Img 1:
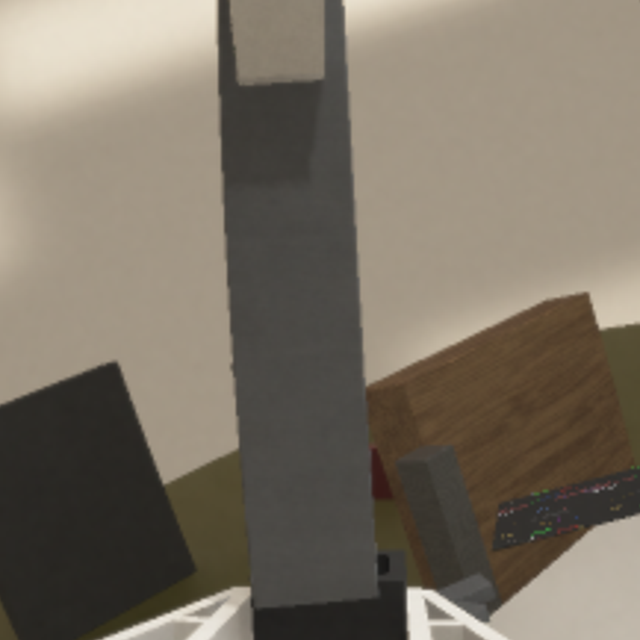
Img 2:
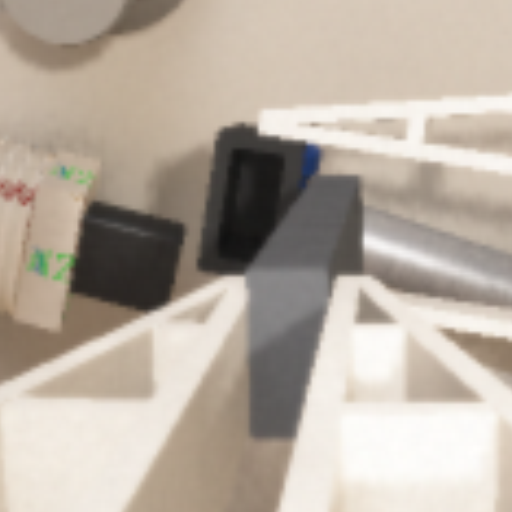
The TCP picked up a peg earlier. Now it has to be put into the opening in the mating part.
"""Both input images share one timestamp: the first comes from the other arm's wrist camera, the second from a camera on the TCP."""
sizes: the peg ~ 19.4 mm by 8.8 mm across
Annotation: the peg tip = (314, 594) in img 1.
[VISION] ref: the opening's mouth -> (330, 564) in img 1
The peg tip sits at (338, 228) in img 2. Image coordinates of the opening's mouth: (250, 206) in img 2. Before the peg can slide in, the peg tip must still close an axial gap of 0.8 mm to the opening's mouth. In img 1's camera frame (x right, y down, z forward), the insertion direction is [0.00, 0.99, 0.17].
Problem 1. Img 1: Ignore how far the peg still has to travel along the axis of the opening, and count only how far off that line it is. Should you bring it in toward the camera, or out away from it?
Out away from it
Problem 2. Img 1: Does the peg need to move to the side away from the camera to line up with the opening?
Yes
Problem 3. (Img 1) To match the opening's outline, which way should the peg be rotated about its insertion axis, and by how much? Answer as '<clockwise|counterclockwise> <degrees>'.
clockwise 9
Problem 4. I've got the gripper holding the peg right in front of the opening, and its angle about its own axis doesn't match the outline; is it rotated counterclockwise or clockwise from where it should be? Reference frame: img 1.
It's rotated 9° counterclockwise from where it should be.
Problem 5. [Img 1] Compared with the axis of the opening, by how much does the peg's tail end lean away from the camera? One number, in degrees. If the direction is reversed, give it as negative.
4
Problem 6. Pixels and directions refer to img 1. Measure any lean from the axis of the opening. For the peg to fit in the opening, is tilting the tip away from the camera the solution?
Yes
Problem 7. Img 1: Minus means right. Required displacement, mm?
-2.8 mm
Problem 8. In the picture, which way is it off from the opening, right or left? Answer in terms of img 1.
left
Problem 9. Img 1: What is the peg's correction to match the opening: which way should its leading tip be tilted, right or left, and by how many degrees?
Left, 3 degrees
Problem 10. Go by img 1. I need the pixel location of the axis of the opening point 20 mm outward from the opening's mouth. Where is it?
(328, 453)
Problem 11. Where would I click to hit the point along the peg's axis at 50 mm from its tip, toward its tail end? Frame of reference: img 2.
(318, 278)
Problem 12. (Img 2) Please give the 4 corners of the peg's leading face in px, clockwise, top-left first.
(312, 175), (361, 175), (363, 280), (314, 280)
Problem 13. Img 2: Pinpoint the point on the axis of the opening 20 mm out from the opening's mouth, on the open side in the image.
(243, 216)
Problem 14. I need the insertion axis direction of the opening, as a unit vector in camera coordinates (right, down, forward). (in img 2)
[-0.04, 0.06, 1.00]
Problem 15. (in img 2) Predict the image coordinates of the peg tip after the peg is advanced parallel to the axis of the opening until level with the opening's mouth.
(337, 227)
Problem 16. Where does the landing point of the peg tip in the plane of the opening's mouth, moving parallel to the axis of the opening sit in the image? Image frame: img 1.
(314, 599)
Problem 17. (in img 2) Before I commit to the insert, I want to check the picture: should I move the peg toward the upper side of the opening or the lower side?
Move it toward the upper side in the picture.
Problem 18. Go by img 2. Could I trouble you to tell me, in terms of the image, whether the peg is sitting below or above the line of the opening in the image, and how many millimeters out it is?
Below, 3.8 mm
